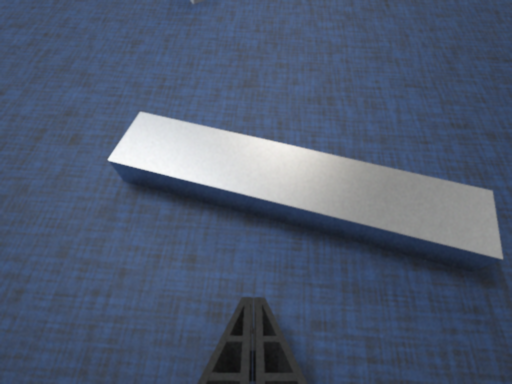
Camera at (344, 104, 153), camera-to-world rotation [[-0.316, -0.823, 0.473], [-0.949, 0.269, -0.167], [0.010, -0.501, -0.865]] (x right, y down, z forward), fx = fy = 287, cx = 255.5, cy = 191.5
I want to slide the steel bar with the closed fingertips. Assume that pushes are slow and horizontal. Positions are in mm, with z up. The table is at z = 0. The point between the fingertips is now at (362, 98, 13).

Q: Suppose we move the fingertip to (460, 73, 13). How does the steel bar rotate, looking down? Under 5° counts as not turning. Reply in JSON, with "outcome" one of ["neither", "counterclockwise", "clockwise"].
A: {"outcome": "clockwise"}

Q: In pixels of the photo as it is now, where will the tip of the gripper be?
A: (241, 138)

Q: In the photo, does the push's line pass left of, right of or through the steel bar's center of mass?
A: Left of it

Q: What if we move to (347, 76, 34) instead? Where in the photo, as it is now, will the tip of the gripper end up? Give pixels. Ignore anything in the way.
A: (319, 322)
